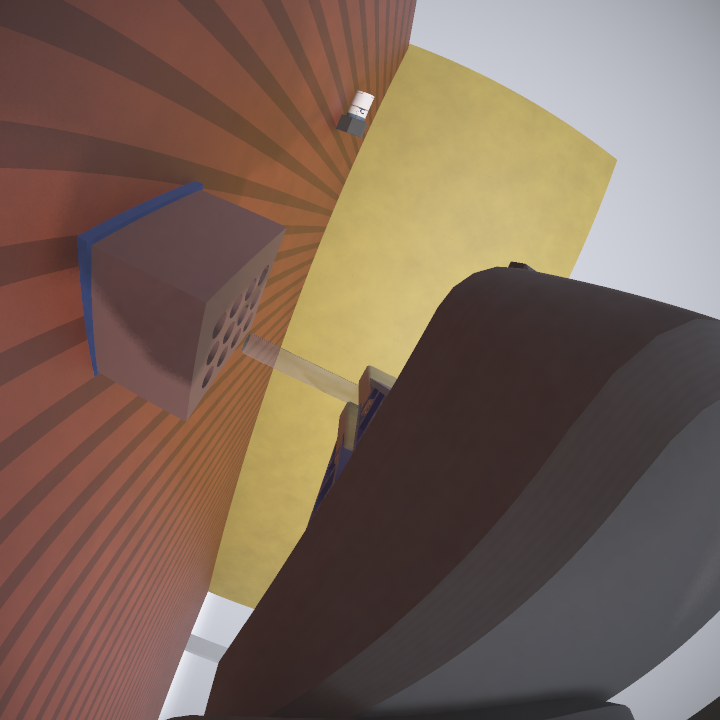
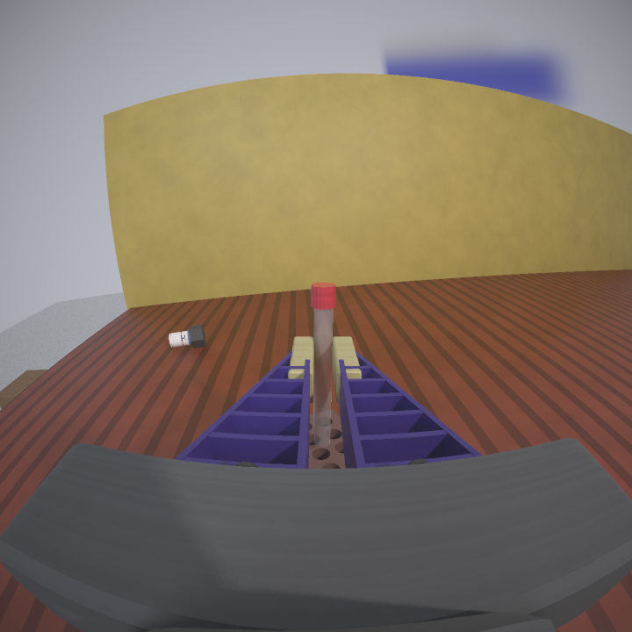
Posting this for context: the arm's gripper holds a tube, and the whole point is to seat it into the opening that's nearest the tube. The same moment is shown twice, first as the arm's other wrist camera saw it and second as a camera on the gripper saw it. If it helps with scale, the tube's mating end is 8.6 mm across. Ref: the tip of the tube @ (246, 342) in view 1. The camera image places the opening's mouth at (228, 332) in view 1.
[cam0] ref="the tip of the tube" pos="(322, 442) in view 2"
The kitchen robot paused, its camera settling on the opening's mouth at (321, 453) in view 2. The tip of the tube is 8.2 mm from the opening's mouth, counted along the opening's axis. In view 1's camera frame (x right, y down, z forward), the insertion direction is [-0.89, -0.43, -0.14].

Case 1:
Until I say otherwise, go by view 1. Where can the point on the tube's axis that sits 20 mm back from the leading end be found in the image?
(290, 364)

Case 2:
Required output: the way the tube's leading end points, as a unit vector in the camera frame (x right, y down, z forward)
[-0.89, -0.43, -0.14]

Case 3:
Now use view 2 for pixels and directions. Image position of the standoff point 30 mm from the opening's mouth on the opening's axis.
(321, 410)

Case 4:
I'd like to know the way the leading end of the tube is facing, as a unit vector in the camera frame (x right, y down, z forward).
[0.00, 0.95, 0.30]

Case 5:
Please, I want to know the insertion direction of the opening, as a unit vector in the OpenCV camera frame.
[0.01, 0.95, 0.30]

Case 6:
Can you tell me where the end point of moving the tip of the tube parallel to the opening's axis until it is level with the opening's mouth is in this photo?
(321, 453)

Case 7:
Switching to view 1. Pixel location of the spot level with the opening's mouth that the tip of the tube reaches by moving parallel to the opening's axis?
(228, 333)
